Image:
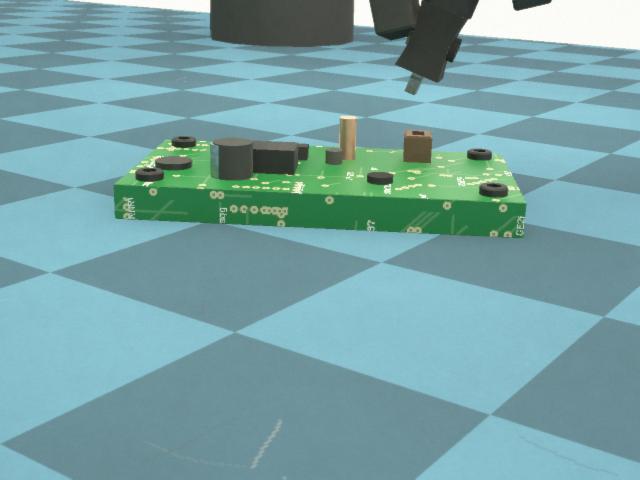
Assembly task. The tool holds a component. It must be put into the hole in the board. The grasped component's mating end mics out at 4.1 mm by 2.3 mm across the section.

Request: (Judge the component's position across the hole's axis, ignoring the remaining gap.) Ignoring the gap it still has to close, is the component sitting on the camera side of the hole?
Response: Yes

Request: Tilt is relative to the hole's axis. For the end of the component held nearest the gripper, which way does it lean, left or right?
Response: right

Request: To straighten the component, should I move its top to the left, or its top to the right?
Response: Top to the left

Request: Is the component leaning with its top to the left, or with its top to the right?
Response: Top to the right

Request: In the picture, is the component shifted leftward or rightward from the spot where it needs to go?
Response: It's shifted leftward.

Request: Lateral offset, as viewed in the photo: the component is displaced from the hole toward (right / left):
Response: Left
